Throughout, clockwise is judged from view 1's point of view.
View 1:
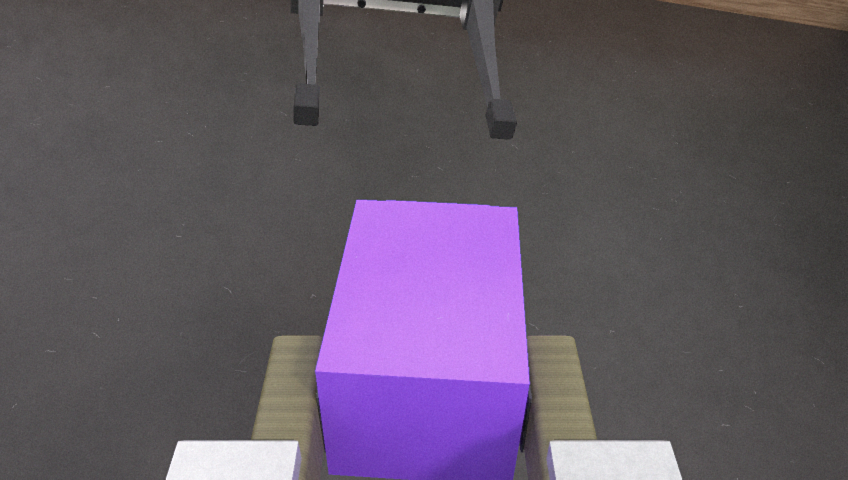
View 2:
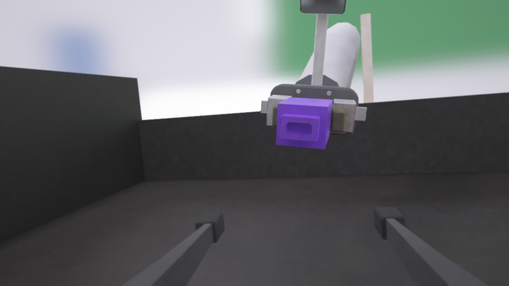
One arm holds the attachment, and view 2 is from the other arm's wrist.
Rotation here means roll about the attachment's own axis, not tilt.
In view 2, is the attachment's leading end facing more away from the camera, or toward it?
Toward
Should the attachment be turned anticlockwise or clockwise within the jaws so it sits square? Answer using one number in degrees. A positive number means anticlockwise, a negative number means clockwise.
0.8
